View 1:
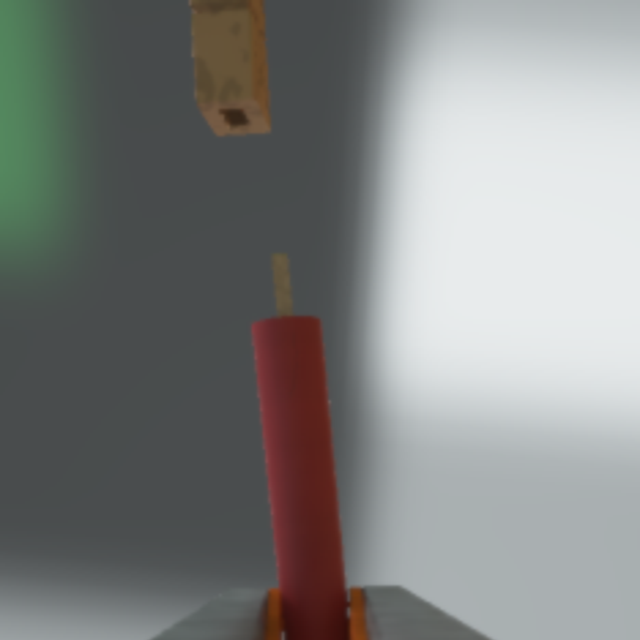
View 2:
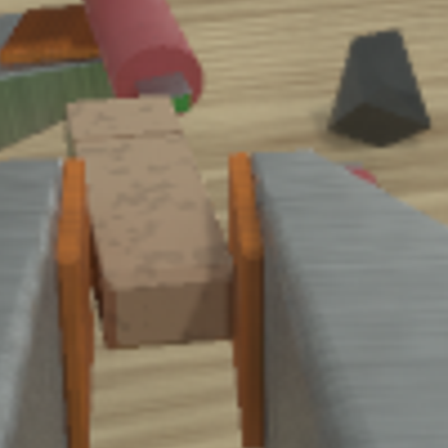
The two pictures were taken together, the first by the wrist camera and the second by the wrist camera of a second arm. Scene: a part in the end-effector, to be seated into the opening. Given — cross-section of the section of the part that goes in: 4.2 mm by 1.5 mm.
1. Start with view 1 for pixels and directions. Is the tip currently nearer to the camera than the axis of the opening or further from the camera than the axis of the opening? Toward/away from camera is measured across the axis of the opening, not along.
further
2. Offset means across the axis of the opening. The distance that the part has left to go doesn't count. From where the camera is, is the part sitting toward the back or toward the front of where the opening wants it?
back
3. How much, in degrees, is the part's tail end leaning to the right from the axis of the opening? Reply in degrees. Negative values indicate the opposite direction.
3
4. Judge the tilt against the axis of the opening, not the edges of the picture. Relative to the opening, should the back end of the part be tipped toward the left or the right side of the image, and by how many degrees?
Toward the left side, 3 degrees
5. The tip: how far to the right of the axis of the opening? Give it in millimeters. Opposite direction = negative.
3
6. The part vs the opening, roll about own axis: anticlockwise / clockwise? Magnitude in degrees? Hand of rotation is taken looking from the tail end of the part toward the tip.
clockwise, 8°
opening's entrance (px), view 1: (235,118)
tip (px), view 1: (279,258)
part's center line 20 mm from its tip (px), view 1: (300,463)
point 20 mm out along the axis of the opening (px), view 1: (248,343)
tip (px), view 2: (169,106)
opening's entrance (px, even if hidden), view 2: (118,131)
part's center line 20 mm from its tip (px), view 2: (140,41)
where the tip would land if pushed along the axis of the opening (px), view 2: (188,157)
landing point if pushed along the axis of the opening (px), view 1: (273,137)
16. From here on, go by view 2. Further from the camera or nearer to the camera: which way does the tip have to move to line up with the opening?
nearer
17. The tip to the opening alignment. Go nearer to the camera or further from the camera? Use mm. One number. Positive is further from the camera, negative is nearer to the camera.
-4
